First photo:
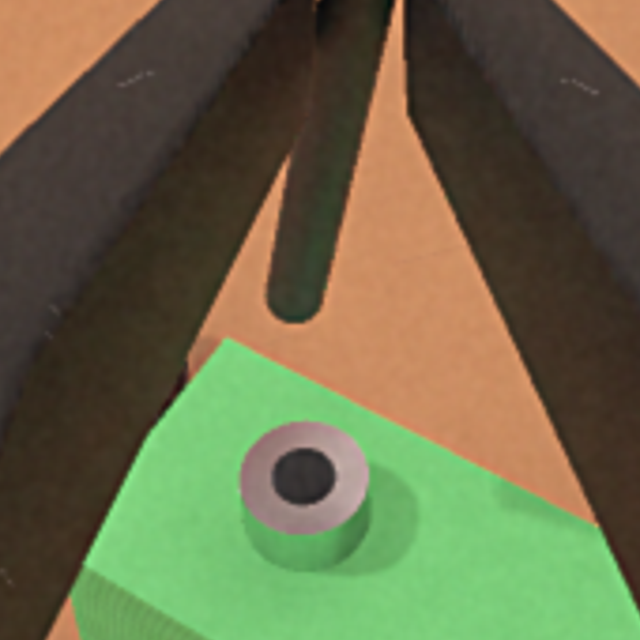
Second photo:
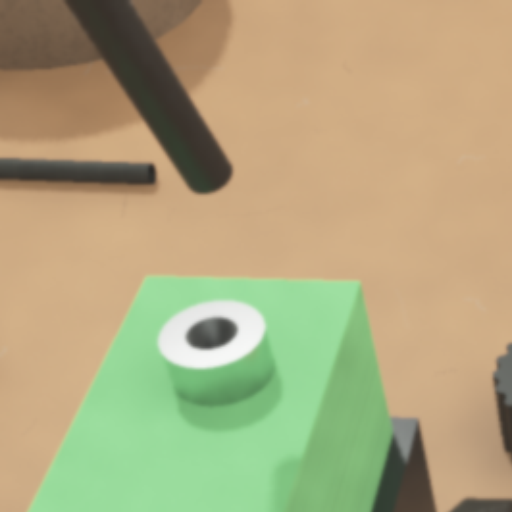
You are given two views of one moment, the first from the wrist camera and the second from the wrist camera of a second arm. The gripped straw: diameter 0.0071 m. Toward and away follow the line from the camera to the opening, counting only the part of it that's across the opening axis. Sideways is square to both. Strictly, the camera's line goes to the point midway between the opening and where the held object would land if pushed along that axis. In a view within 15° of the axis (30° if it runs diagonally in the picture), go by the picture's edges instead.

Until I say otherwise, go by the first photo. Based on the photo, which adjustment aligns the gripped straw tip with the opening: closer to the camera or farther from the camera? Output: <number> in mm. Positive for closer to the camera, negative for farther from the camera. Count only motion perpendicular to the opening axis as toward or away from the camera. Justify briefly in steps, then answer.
The first photo: tip at (294, 296), opening at (303, 476)
The second photo: tip at (209, 175), opening at (211, 333)
Let g be the gap along the axis, d the offset away from the first photo's camera, and s the offset to the right in the first photo
s ≈ 0.9 mm
In the first photo it looks 20.4 mm out along the axis: 0.54 g + 0.84 d = 20.4
In the second photo it looks 22.0 mm out along the axis: 0.79 g + 0.12 d - 0.6 s = 22.0
Solving: g = 27.5 mm, d = 6.6 mm
=> 6.6
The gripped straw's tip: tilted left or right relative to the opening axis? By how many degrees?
7° left
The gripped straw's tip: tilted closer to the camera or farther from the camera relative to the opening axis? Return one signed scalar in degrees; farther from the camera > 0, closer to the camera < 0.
15
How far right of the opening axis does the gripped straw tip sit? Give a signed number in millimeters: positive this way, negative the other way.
0.9
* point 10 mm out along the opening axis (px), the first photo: (299, 429)
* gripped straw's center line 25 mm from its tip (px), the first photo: (314, 200)
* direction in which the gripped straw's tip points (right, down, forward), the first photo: [-0.09, 0.60, 0.80]
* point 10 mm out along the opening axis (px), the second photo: (195, 283)
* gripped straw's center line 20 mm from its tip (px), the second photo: (145, 75)
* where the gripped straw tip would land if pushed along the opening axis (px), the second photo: (252, 321)
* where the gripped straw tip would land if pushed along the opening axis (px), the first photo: (306, 431)
